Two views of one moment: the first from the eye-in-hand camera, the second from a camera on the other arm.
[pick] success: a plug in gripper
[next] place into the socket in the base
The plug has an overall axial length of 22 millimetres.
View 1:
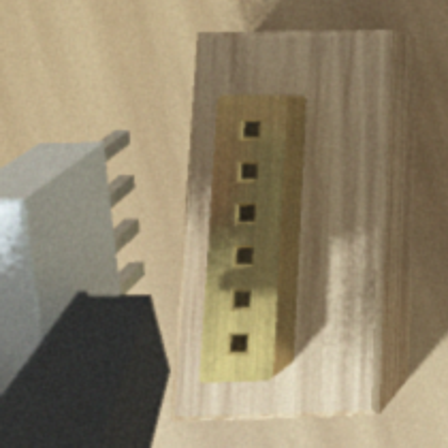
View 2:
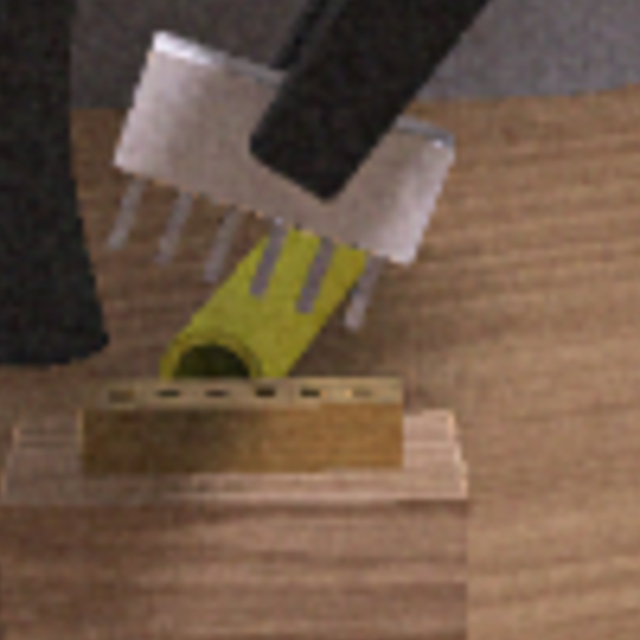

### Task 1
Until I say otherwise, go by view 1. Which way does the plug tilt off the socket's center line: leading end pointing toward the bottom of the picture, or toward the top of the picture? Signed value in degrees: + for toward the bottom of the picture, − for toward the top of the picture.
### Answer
-20

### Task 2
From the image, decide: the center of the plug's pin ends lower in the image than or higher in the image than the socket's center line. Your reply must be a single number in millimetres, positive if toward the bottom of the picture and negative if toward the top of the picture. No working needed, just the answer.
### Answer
-2.3

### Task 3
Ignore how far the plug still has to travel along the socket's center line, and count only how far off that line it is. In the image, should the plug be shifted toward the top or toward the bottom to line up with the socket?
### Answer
Toward the bottom

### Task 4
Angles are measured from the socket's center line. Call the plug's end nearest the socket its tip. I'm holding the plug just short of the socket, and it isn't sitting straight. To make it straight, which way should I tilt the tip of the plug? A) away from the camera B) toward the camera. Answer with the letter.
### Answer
A

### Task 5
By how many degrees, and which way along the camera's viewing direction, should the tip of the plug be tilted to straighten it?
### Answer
7° away from the camera

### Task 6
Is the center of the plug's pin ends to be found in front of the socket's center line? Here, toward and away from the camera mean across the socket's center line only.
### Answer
no

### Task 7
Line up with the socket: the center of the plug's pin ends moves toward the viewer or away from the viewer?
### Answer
toward

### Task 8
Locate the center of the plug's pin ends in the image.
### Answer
(134, 246)

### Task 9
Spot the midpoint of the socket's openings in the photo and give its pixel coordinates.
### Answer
(244, 234)

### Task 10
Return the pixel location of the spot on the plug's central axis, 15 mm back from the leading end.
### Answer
(53, 325)

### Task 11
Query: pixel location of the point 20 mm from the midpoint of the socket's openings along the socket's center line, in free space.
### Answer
(170, 258)

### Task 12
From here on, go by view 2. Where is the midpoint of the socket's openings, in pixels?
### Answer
(240, 392)

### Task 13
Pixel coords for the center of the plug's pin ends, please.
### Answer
(232, 286)

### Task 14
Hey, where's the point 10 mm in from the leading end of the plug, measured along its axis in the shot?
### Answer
(265, 196)

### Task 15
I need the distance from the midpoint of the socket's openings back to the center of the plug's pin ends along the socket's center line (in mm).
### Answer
13.7

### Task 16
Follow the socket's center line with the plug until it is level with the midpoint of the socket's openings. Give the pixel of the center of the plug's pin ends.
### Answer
(234, 413)

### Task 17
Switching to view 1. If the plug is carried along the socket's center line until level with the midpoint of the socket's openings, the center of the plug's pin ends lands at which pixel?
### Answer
(189, 231)
